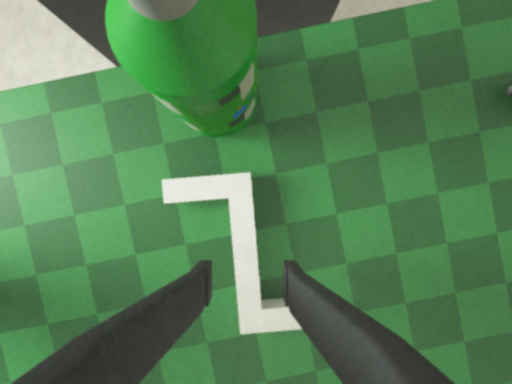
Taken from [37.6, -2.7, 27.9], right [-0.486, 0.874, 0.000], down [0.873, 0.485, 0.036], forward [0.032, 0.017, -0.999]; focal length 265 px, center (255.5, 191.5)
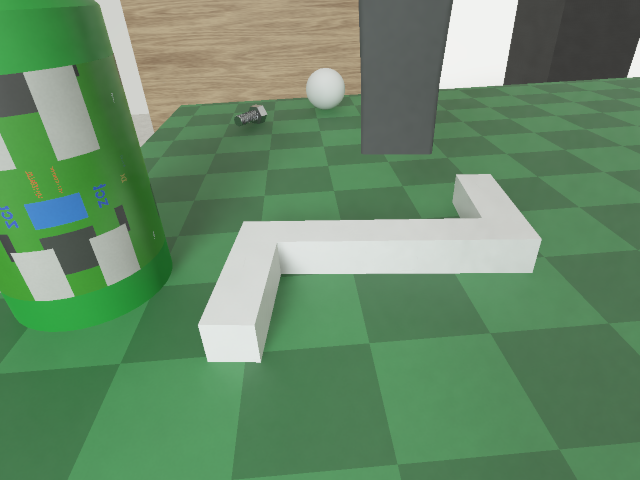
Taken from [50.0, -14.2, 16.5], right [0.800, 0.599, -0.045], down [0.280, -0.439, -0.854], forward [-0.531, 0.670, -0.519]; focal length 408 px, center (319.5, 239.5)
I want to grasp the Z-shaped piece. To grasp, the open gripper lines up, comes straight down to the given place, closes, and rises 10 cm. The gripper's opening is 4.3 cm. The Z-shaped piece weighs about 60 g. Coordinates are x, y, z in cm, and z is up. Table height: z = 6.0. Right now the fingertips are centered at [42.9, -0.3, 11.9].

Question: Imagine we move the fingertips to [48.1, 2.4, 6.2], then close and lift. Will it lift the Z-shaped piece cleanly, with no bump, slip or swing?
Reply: No

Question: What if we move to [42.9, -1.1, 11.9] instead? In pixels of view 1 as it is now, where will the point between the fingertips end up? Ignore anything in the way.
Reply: [236, 272]

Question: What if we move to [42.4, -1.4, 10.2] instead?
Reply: [237, 255]

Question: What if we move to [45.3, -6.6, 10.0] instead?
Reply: [150, 254]

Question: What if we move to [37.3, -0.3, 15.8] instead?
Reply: [304, 202]
